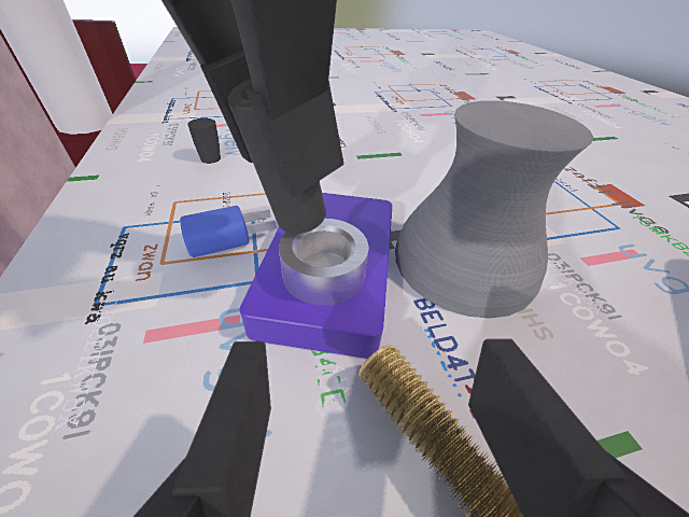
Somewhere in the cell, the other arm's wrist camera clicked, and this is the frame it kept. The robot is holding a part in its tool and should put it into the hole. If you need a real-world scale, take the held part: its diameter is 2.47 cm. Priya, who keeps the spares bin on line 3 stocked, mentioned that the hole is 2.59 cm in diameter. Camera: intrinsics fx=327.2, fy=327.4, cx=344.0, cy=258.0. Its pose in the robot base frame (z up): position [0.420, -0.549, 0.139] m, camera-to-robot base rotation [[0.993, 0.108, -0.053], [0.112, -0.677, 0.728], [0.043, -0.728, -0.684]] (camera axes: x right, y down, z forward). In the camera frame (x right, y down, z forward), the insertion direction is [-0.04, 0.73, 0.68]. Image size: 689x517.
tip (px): (301, 215)
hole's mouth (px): (324, 244)
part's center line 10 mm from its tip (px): (296, 199)
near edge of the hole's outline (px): (325, 264)
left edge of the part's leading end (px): (276, 218)
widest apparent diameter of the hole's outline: 55 px
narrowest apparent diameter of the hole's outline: 36 px
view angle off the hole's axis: 49°
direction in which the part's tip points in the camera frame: [0.12, 0.61, 0.78]
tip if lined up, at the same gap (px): (324, 236)
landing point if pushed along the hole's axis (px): (301, 223)
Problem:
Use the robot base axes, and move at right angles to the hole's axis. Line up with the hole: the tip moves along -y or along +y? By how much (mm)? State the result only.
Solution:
14.6 mm -y
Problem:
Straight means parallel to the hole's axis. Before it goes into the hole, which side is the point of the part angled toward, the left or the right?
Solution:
It's angled toward the right.
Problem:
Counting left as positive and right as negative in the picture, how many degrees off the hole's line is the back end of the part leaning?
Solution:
10°
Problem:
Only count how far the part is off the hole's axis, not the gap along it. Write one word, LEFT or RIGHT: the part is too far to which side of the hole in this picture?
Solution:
LEFT
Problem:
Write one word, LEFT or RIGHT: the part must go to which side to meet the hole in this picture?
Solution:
RIGHT
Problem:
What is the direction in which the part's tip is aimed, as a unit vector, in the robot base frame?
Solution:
[0.15, 0.17, -0.97]
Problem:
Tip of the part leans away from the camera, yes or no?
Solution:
Yes
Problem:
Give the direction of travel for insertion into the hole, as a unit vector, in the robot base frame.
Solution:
[0.00, 0.00, -1.00]
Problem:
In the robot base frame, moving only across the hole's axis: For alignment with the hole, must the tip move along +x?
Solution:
yes
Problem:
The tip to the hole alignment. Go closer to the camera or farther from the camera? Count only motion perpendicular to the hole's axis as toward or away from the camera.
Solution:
closer
